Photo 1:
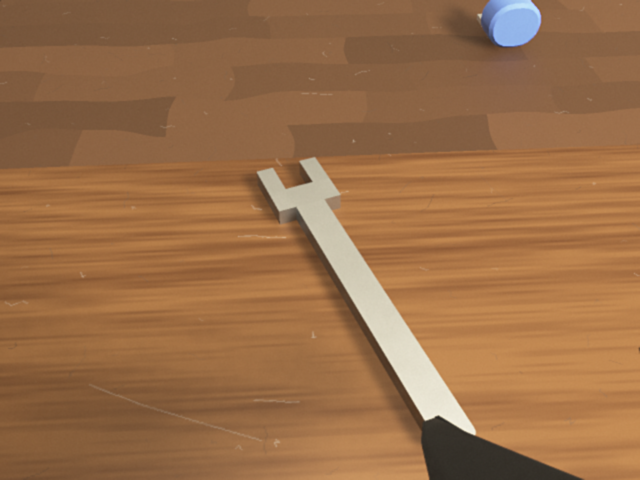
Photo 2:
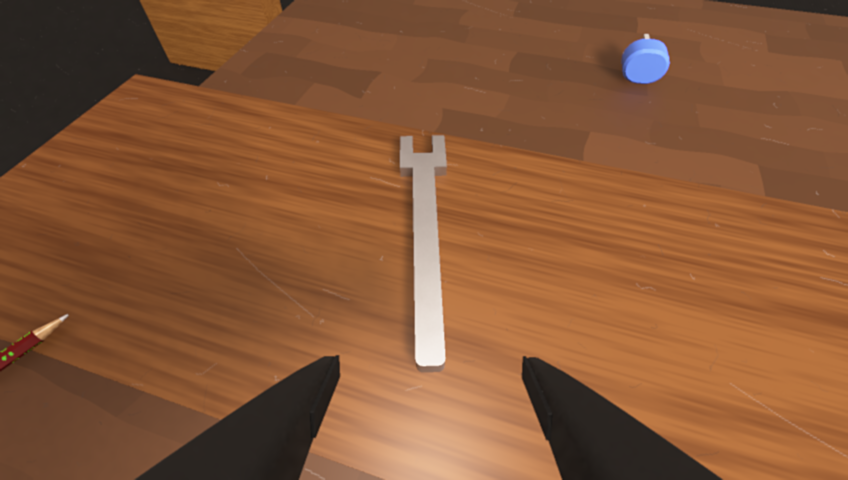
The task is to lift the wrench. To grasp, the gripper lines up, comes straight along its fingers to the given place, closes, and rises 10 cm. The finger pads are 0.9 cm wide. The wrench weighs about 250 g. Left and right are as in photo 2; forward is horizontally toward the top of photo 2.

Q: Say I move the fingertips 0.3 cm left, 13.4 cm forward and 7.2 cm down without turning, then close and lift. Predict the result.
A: It's held firmly, and lifts cleanly.

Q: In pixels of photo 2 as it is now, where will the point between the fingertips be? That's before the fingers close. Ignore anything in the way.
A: (424, 217)
